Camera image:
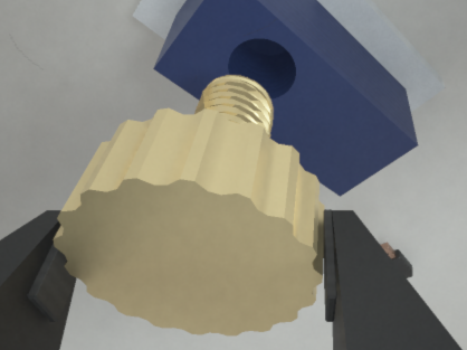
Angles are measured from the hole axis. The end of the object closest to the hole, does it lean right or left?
It leans right.

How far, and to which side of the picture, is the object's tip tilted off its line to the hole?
3° to the right

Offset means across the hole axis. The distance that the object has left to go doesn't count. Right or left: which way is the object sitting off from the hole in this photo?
left

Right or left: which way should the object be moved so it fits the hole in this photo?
right

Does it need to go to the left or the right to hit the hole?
right

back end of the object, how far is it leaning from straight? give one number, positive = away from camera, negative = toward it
-3°
